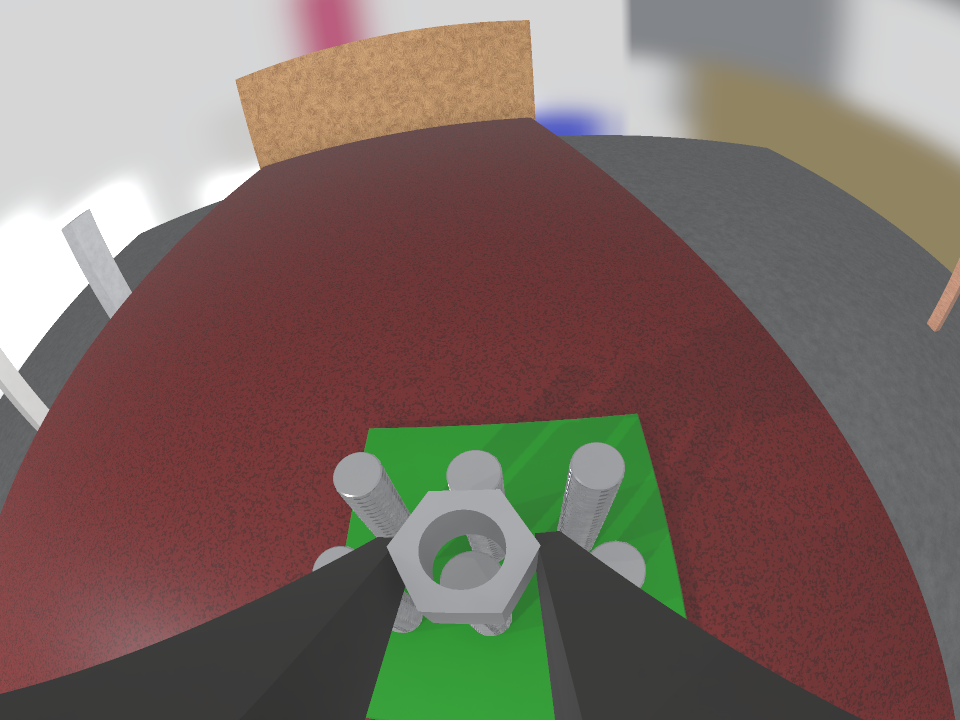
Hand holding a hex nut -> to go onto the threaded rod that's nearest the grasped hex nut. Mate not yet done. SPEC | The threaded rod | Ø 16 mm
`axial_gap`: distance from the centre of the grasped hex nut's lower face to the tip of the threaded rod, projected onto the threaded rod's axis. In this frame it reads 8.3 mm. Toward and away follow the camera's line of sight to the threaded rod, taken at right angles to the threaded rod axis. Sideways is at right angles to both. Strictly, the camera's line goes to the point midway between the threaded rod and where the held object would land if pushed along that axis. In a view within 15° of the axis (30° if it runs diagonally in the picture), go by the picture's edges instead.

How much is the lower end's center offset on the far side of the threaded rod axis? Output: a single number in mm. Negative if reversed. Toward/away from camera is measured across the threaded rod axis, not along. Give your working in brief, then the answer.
Lower end at [470, 568], threaded rod at [471, 579]
Gap along the axis ≈ 8.3 mm
Pushed straight on, it lands at [474, 577]
Its miss has a component of 1.3 px further from the camera
Scale that way ≈ 3.93 px/mm
Offset = 1.3 / 3.93 = 0.3 mm
Final answer: 0.3
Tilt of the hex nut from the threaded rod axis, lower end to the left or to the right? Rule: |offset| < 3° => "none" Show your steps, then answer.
Lower end at [470, 568]
10 mm back along its center line: [464, 554]
If it were straight, that would be at [464, 555]
The difference has a component of 0.5 px to the right
At about 5.06 px/mm, that's 0.5 / 5.06 = 0.1 mm
Its back end leans asin(0.1 / 10) = 1° that way, so its lower end points to the left
Final answer: none
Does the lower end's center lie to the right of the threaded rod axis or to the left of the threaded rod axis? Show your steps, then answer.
Lower end at [470, 568], threaded rod at [471, 579]
Gap along the axis ≈ 8.3 mm
Pushed straight on, it lands at [474, 577]
Its miss has a component of 3.4 px to the right
Scale that way ≈ 4.2 px/mm
Offset = 3.4 / 4.2 = 0.8 mm
Final answer: Right
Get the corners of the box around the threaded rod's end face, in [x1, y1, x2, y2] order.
[441, 552, 502, 608]
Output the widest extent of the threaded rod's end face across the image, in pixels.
61 px
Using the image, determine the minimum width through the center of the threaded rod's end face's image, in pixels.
56 px
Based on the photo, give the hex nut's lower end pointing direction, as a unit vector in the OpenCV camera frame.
[0.09, 0.74, 0.67]
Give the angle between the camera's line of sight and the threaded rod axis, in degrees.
15°
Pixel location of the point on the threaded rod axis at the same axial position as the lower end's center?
[467, 571]
